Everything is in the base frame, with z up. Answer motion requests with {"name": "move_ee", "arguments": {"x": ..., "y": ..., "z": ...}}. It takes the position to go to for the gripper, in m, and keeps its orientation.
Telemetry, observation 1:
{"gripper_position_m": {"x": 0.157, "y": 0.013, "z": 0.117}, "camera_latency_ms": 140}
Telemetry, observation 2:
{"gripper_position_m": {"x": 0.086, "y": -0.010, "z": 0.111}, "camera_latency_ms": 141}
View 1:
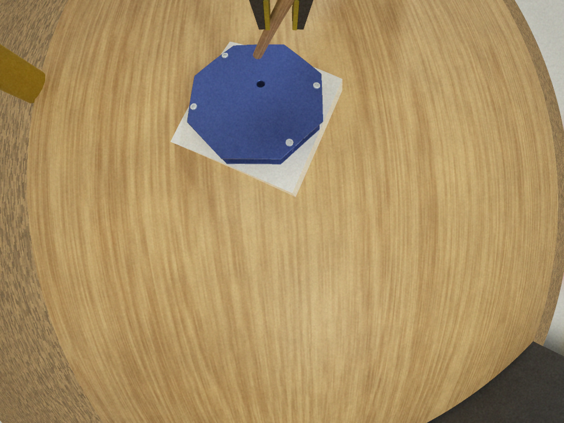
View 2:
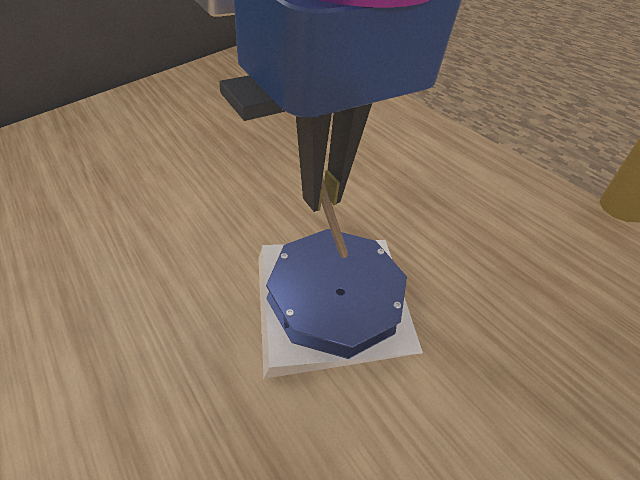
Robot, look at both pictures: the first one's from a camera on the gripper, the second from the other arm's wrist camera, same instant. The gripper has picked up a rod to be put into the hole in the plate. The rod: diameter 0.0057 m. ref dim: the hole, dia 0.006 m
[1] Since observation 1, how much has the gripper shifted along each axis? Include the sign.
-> {"x": -0.071, "y": -0.023, "z": -0.006}
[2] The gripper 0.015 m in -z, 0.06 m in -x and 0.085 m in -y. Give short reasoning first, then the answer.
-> Now at {"x": 0.086, "y": -0.010, "z": 0.111}
Move by {"x": -0.060, "y": -0.085, "z": -0.015}
x: 0.086 - 0.060 = 0.026
y: -0.010 - 0.085 = -0.095
z: 0.111 - 0.015 = 0.096
Answer: {"name": "move_ee", "arguments": {"x": 0.026, "y": -0.095, "z": 0.096}}
